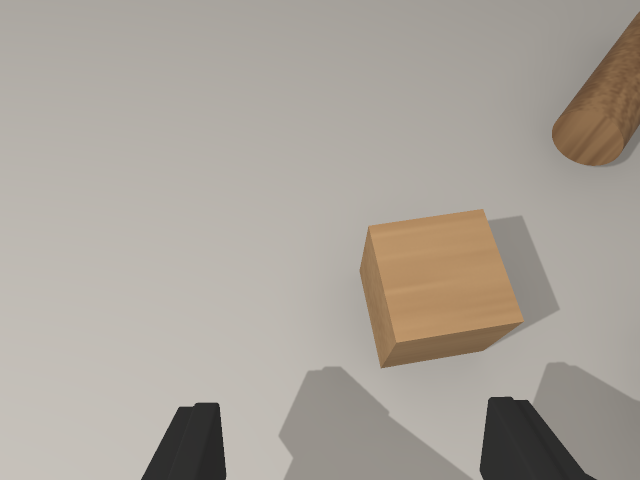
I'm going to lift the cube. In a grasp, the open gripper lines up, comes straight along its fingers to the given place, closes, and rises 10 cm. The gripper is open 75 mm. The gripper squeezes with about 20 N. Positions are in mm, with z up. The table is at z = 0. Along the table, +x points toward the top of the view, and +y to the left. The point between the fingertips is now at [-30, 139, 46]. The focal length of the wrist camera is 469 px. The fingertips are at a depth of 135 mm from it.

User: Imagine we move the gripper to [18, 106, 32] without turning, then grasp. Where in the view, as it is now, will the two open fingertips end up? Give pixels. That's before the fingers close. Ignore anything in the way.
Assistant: [333, 298] and [541, 294]

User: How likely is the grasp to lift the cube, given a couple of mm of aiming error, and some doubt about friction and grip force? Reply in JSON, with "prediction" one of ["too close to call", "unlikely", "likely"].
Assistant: {"prediction": "likely"}
